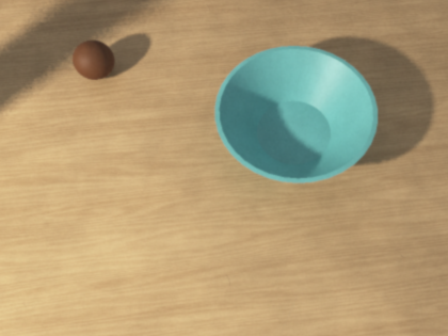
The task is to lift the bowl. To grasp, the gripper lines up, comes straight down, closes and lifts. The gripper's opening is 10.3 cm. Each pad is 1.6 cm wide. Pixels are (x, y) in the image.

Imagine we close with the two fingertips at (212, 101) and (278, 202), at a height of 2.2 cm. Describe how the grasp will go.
It slips out as the fingers close.
